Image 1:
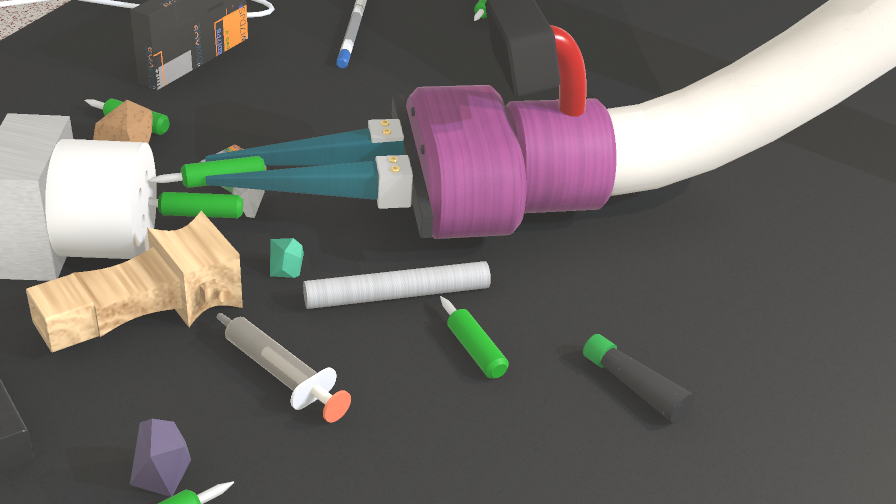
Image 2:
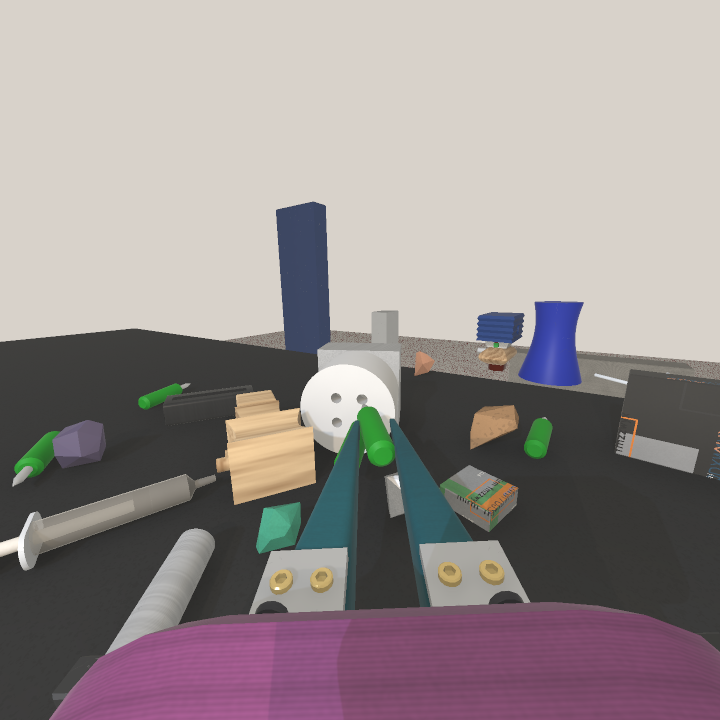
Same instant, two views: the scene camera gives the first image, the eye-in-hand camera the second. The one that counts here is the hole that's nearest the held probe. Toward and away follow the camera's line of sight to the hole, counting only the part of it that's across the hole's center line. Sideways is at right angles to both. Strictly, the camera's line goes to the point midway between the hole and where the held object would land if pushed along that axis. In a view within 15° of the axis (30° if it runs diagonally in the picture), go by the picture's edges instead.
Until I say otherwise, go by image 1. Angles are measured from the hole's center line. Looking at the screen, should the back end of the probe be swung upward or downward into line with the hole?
downward

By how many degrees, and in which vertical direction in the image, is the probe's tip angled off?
9° down

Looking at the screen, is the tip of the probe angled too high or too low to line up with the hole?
Too low

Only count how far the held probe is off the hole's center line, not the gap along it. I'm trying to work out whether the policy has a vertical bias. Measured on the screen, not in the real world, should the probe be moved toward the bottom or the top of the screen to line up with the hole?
Top

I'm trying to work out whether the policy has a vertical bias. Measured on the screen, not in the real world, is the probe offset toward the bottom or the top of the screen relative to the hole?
Bottom

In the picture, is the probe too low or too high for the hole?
It's too low in the picture.

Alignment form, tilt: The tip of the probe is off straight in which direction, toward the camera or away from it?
The tip is off straight by 14° toward the camera.

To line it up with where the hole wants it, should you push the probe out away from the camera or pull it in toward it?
Pull in
